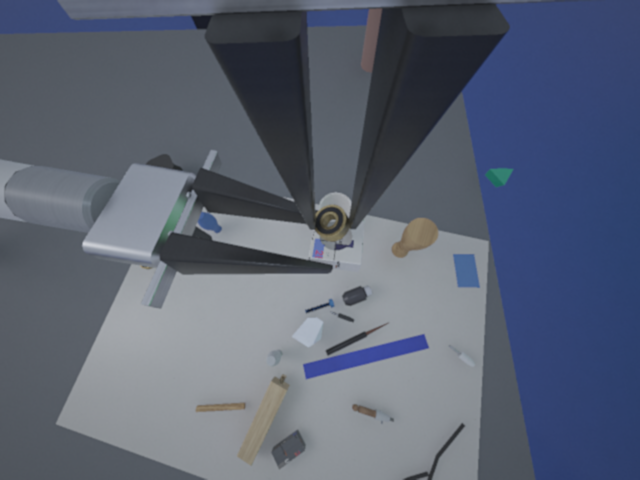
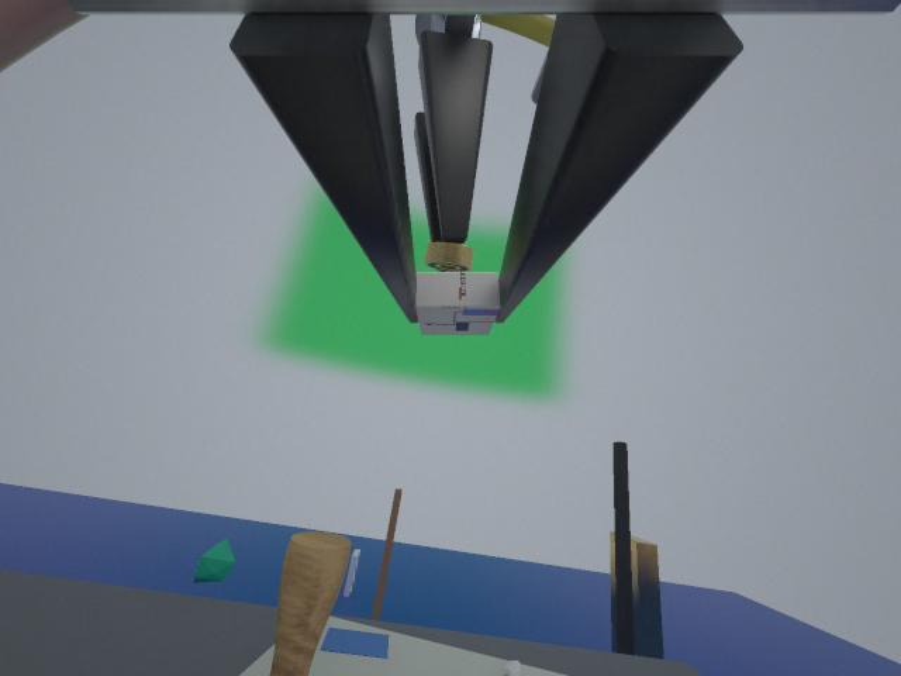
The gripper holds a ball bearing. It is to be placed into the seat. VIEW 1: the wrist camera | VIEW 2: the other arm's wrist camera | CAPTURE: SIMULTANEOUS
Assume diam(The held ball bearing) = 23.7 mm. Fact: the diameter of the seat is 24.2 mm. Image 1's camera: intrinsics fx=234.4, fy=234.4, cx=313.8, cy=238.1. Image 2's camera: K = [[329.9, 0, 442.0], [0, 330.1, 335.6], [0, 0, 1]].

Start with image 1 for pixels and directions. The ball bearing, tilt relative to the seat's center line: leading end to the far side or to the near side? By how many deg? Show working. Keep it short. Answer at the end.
Leading end at (333, 225)
10 mm back along its center line: (328, 219)
If it were straight, that would be at (334, 218)
The difference has a component of 1.5 px to the near side
At about 1.32 px/mm, that's 1.5 / 1.32 = 1.1 mm
Its rear end leans asin(1.1 / 10) = 6° that way, so its leading end points to the far side
Answer: Far side, 6°
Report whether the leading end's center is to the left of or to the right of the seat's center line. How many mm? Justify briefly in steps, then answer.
Leading end at (333, 225), seat at (335, 235)
Gap along the axis ≈ 11.0 mm
Pushed straight in, it lands at (333, 232)
Its miss has a component of 2.9 px left
Scale that way ≈ 1.36 px/mm
Offset = 2.9 / 1.36 = 2.1 mm
Answer: Left, 2.1 mm
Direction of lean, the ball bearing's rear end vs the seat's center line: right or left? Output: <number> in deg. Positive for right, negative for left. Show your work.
Leading end at (333, 225)
10 mm back along its center line: (328, 219)
If it were straight, that would be at (334, 218)
The difference has a component of 5.4 px left
At about 1.52 px/mm, that's 5.4 / 1.52 = 3.6 mm
Its rear end leans asin(3.6 / 10) = 21° that way, so its leading end points right
Answer: -21
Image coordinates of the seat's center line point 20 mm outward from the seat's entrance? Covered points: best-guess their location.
(337, 221)
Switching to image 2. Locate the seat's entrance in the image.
(451, 289)
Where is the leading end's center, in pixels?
(448, 267)
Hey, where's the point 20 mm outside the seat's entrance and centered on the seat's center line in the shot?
(451, 253)
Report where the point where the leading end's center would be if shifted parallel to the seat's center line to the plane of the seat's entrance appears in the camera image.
(448, 286)
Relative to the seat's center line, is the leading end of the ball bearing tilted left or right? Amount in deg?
Left, 8°
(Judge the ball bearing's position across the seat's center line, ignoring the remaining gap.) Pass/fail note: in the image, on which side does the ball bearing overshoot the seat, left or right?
Left
